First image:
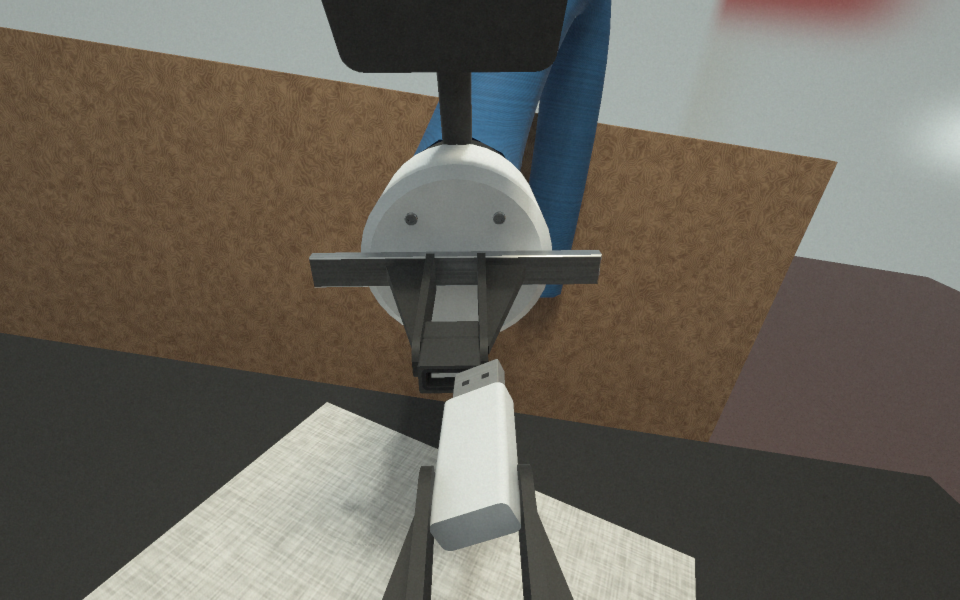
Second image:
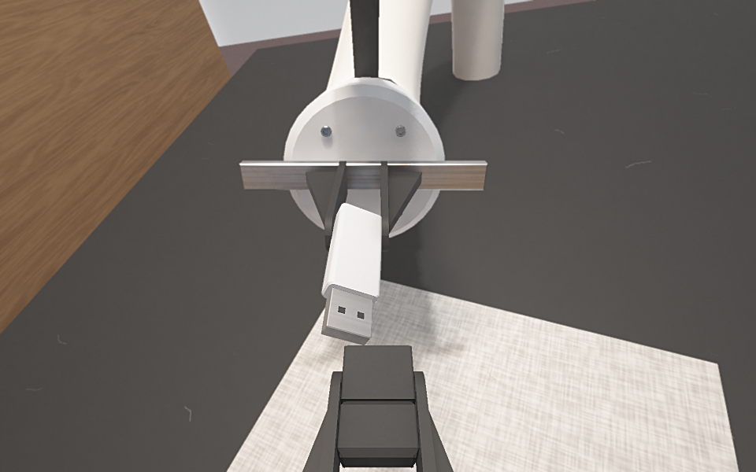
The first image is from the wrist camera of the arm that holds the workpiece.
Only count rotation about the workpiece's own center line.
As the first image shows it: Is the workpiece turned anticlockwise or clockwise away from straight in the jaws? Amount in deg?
25° anticlockwise
